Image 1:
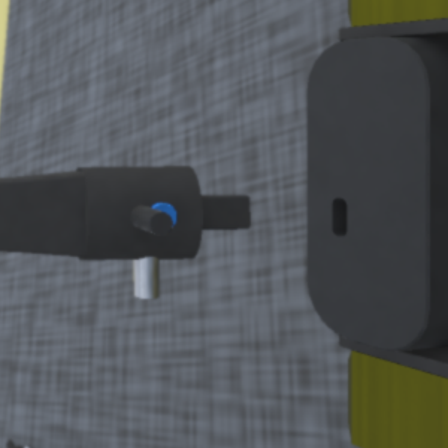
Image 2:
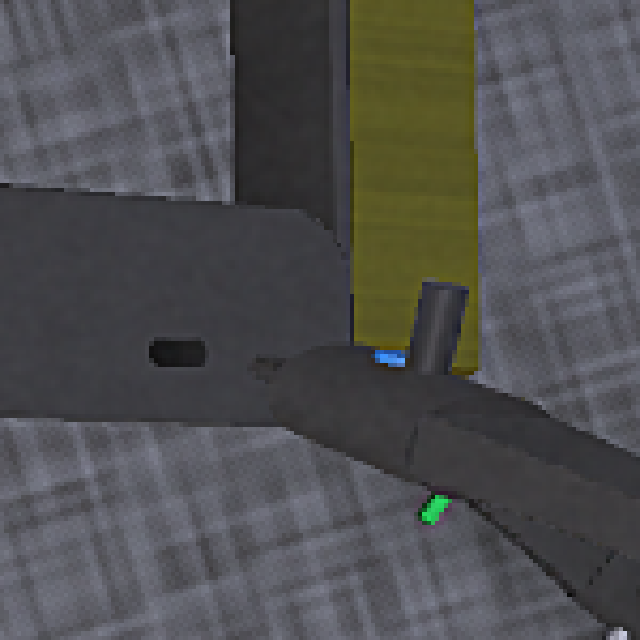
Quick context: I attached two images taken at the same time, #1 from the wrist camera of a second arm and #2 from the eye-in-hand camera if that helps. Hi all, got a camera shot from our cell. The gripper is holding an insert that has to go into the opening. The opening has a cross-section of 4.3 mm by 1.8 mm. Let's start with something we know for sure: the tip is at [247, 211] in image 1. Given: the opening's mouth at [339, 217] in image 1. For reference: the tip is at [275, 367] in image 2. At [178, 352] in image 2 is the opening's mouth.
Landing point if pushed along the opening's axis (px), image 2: [166, 369]
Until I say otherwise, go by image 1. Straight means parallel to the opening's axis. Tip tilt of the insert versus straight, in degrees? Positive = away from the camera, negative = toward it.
-14.3°
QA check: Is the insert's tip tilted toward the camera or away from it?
The tip is tilted 14.3° toward the camera.
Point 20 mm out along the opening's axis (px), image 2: [389, 346]
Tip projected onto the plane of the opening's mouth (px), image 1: [330, 208]
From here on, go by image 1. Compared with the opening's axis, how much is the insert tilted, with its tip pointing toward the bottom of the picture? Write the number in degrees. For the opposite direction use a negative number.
1.7
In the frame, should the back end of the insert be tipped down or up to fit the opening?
down
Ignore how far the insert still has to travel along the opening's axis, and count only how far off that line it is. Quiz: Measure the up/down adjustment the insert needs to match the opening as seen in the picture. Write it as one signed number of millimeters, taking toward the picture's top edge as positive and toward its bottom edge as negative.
-1.0 mm
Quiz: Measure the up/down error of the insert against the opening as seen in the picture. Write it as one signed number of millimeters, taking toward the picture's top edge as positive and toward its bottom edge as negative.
+1.0 mm
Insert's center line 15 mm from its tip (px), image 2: [445, 433]
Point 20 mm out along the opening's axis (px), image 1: [183, 223]
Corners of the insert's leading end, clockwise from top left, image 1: [244, 194], [250, 195], [250, 230], [244, 228]
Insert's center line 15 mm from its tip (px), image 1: [108, 213]
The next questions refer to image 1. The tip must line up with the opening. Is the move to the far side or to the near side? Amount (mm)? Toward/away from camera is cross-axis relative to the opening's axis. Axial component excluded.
1.0 mm to the near side
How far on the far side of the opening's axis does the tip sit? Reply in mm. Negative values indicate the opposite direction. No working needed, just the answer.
1.0
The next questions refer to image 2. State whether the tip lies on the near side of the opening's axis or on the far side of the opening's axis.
Near side
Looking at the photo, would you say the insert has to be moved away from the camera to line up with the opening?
Yes
